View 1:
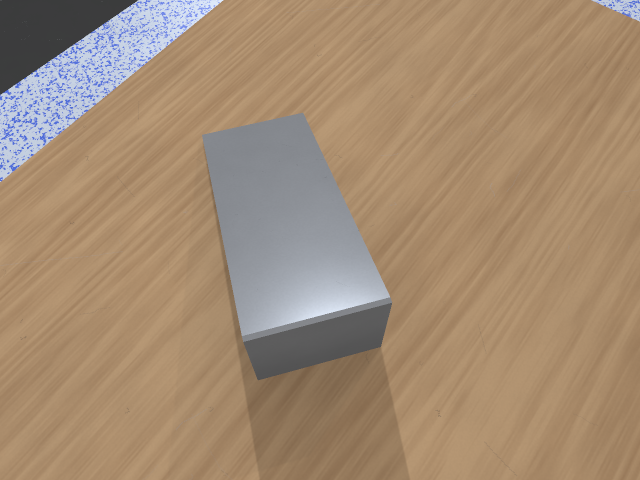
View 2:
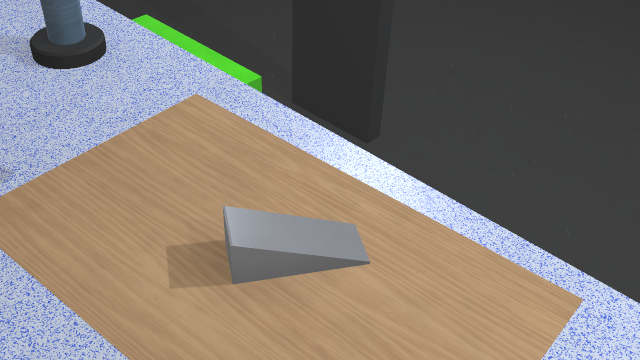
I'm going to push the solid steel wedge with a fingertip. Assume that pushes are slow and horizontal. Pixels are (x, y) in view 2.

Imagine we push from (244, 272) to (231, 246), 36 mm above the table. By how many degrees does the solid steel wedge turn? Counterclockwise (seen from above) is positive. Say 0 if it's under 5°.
-18
